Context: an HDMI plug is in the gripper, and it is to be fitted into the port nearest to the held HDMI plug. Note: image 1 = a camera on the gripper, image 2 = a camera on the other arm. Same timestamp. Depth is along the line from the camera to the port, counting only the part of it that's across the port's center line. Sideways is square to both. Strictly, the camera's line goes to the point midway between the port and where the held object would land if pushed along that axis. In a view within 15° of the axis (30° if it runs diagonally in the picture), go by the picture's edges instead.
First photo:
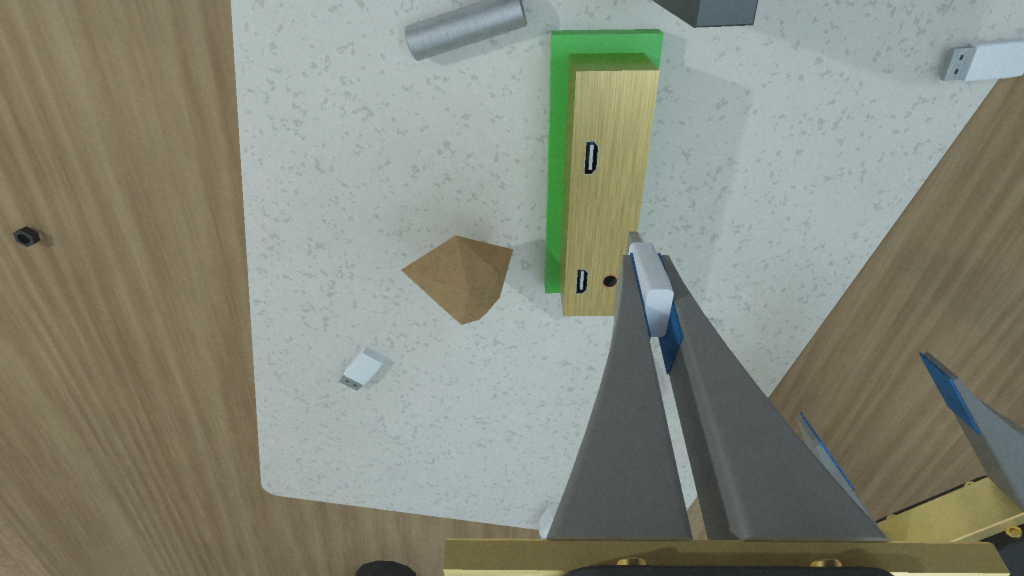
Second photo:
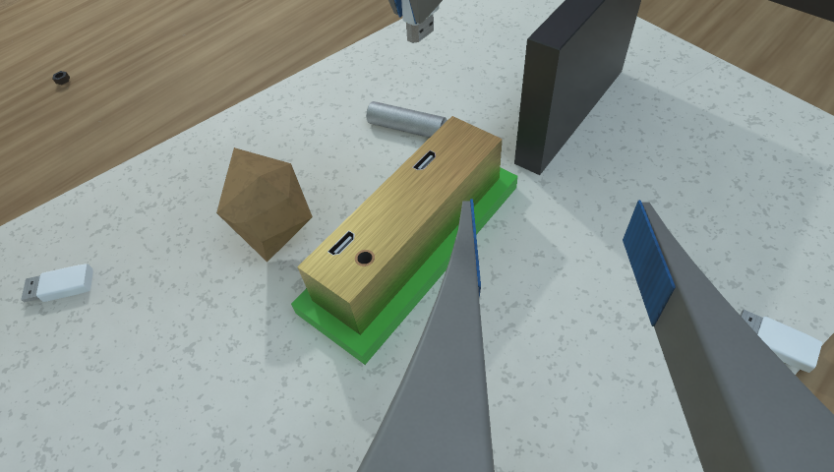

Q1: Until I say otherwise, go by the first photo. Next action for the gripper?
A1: Tilt the HDMI plug's back end 2 degrees away from the viewer, pivoting on its leading end. Move the HDMI plug 3.7 mm to the left and 1.8 mm toward the viewer. Then push it straight in.
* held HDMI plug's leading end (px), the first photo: (632, 250)
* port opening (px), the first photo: (591, 158)
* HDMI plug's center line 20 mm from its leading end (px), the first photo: (645, 284)
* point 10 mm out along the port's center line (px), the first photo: (594, 167)
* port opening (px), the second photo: (425, 160)
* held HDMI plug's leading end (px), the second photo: (422, 35)
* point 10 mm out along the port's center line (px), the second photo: (424, 147)
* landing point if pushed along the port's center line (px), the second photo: (431, 164)
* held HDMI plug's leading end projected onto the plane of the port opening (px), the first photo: (600, 158)

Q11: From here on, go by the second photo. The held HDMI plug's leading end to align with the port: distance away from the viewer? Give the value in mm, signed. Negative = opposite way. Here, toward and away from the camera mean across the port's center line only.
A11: 2.8

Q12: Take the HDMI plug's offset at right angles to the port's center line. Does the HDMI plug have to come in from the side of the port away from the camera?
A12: No
